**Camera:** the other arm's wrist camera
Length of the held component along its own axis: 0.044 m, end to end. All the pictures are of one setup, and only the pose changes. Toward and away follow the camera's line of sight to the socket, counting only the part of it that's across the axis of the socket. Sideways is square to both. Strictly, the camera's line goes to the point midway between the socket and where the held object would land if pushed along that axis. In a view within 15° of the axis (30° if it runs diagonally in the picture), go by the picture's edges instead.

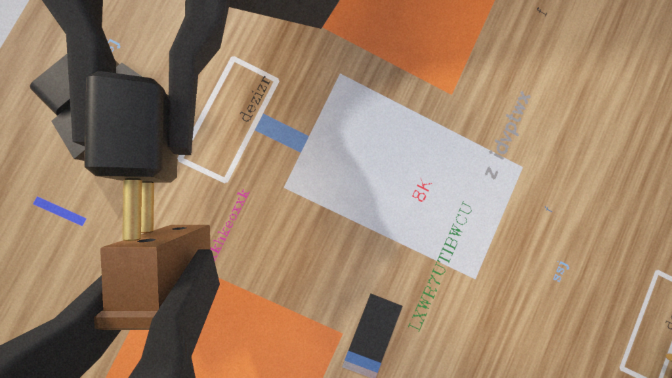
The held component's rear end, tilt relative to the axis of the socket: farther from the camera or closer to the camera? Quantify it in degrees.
farther, 4 degrees
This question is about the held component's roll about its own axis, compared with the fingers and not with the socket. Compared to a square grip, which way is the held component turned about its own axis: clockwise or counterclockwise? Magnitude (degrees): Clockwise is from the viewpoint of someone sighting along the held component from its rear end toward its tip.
0 degrees
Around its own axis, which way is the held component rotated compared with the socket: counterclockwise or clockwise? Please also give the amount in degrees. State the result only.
counterclockwise, 23 degrees
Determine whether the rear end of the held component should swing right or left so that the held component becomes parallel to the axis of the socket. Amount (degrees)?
left, 3 degrees
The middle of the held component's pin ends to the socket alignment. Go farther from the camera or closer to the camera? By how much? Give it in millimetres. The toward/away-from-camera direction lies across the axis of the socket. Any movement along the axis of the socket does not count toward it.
farther, 6 mm

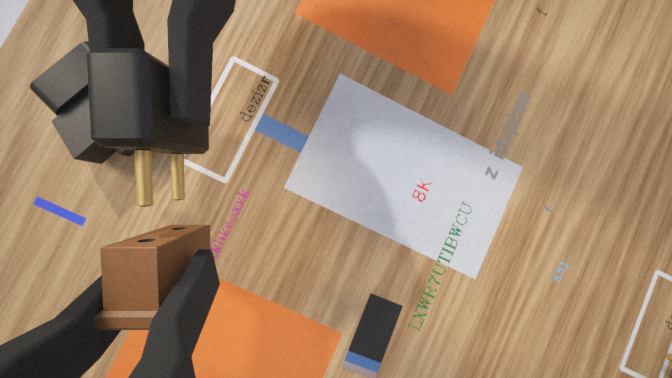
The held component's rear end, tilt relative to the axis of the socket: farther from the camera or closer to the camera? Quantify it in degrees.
0 degrees
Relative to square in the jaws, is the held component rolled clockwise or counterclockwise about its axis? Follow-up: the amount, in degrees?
0 degrees
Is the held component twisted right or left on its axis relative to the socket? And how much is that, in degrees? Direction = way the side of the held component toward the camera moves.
0 degrees
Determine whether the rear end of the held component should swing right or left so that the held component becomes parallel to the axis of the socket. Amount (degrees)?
0 degrees
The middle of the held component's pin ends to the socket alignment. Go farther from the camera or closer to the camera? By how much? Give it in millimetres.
0 mm

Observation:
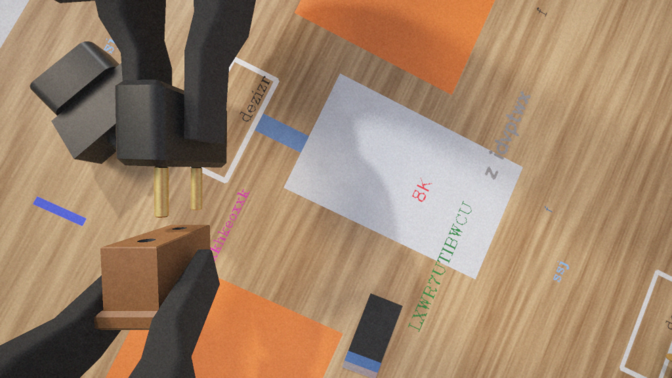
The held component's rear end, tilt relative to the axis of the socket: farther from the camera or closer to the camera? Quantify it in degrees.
closer, 1 degree
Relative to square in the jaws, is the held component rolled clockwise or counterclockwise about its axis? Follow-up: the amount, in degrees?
0 degrees
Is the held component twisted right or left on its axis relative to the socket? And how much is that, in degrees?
left, 9 degrees
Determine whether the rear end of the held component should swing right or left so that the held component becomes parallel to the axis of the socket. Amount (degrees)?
left, 1 degree
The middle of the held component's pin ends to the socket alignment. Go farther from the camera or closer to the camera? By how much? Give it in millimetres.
closer, 9 mm

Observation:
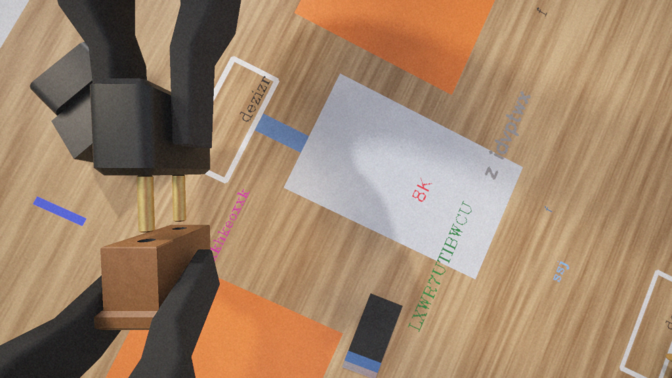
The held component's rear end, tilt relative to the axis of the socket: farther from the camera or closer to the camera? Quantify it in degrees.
0 degrees
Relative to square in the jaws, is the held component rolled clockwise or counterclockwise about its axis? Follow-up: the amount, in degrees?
0 degrees
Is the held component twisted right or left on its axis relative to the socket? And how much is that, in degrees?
0 degrees
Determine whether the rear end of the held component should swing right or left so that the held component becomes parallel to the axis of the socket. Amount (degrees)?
0 degrees

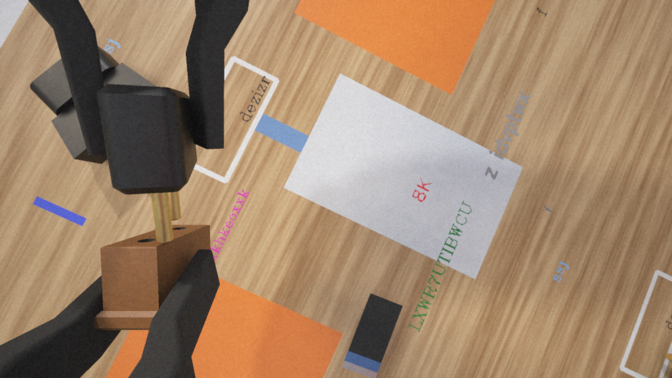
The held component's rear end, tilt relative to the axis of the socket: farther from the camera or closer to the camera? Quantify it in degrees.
closer, 11 degrees
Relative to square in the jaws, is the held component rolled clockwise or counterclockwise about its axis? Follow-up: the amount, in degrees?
clockwise, 17 degrees
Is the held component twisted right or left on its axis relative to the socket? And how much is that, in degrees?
right, 21 degrees
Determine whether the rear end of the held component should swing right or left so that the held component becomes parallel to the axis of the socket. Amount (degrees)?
right, 4 degrees
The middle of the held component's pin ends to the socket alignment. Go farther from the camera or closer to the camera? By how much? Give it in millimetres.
farther, 5 mm

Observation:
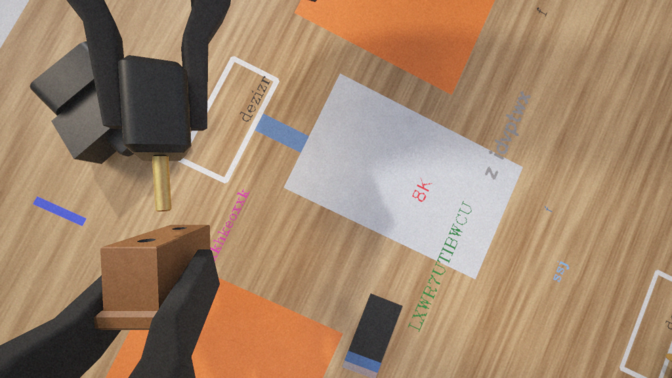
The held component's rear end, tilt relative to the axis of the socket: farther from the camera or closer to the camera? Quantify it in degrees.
farther, 2 degrees
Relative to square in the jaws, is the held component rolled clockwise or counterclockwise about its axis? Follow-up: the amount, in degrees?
0 degrees
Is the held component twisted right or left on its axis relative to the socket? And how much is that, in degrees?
right, 30 degrees
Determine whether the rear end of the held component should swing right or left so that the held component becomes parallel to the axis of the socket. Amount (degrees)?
right, 1 degree
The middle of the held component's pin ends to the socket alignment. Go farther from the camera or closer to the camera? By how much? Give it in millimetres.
0 mm

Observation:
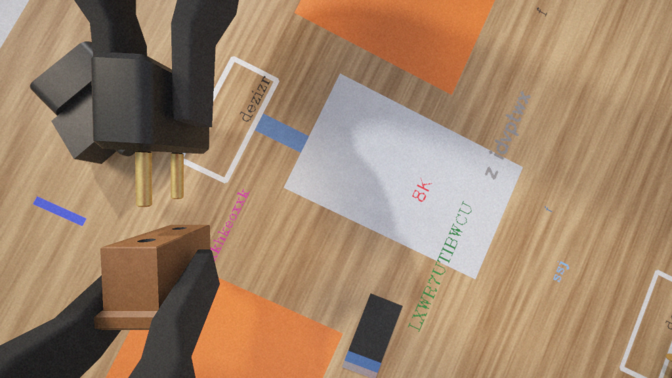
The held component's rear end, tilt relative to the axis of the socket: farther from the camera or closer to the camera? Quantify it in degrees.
closer, 3 degrees
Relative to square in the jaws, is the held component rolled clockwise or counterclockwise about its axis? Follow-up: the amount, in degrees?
0 degrees
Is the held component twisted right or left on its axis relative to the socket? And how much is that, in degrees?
0 degrees
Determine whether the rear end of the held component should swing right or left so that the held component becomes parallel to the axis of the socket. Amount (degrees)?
left, 2 degrees
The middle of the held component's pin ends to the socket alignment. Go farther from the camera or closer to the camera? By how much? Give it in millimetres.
closer, 3 mm
